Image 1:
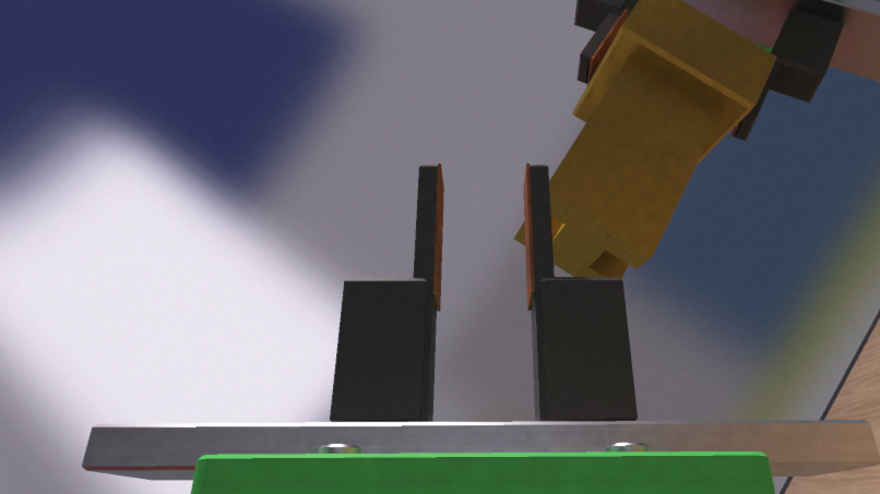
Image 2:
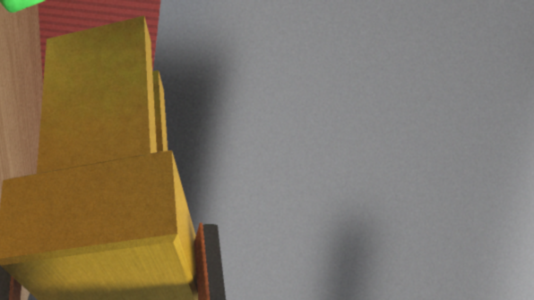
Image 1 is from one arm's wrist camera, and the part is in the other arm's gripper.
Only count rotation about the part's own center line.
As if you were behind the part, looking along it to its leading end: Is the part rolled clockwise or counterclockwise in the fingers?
counterclockwise
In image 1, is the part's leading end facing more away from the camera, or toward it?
toward
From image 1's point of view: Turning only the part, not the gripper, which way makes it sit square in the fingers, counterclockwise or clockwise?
counterclockwise
